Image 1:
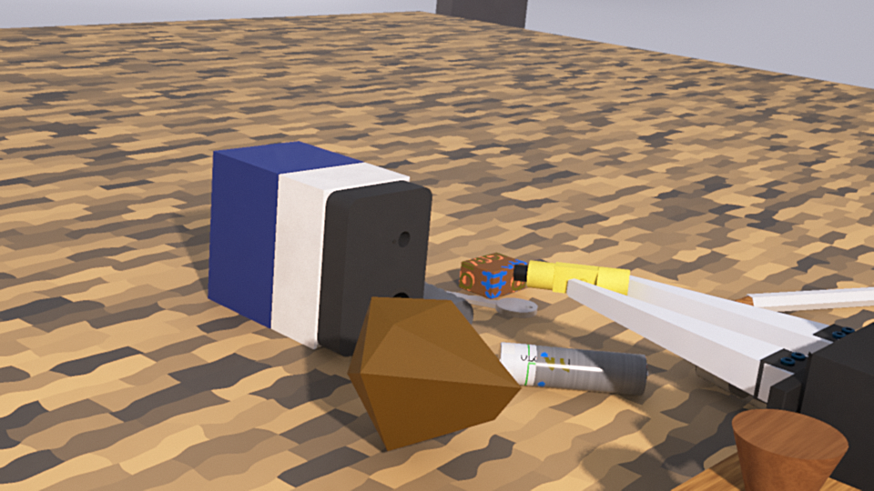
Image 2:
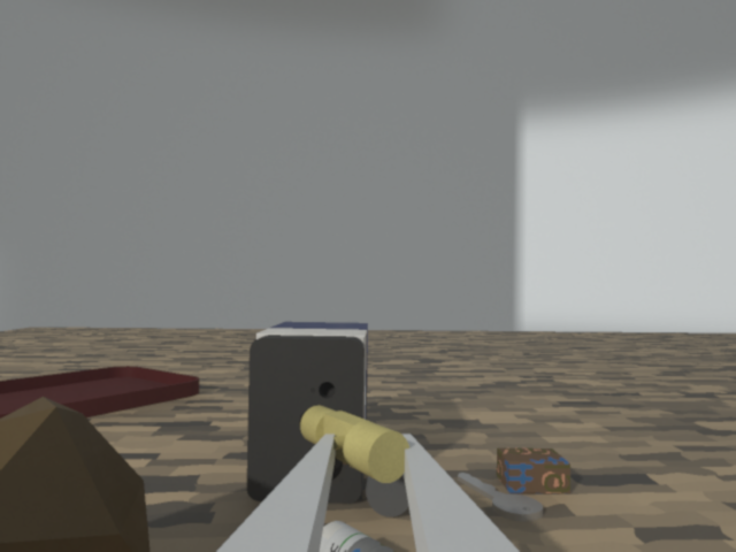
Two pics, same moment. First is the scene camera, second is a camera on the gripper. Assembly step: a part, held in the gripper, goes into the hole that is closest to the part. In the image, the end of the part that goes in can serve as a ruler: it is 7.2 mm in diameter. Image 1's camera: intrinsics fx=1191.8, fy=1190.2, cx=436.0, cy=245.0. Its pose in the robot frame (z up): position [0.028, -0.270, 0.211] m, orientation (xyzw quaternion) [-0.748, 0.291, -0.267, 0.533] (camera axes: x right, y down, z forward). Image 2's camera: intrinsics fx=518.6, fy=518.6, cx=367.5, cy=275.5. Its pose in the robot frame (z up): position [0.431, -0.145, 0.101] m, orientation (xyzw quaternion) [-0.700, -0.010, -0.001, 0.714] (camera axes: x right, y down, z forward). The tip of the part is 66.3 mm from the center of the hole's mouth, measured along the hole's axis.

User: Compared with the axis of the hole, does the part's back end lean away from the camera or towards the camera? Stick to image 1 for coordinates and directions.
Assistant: Away

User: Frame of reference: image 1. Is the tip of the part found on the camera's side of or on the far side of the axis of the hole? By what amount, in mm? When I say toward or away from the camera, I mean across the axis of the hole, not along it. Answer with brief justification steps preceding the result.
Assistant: Image 1: tip at (514, 272), hole at (404, 239)
Image 2: tip at (308, 419), hole at (326, 390)
Let g be the gap along the axis, d the offset away from image 1's camera, and s the offset downward in image 1
s ≈ -3.1 mm
In image 1 it looks 48.8 mm out along the axis: 0.75 g + 0.66 d = 48.8
In image 2 it looks -1.4 mm across the axis (right is positive): 1.0 d + 0.02 s = -1.4
Solving: g = 66.2 mm, d = -1.3 mm
Answer: 1.3 mm to the camera's side

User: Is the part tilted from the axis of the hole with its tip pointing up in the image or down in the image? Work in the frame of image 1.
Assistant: Down

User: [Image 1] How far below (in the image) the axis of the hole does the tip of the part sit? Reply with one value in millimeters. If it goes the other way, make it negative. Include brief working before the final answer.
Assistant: Tip at (514, 272), hole at (404, 239)
Gap along the axis ≈ 66.3 mm
Pushed straight in, it lands at (404, 232)
Its miss has a component of 6.6 px up in the image
Scale that way ≈ 2.16 px/mm
Offset = 6.6 / 2.16 = 3.1 mm
Answer: -3.1
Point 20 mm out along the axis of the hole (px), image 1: (435, 250)
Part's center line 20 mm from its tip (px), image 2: (337, 432)
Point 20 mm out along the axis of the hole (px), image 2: (322, 399)
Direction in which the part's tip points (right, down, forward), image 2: [-0.52, 0.04, 0.85]
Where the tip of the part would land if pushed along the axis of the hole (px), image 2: (326, 382)

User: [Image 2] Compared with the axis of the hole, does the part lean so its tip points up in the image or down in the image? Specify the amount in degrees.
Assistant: 1° down
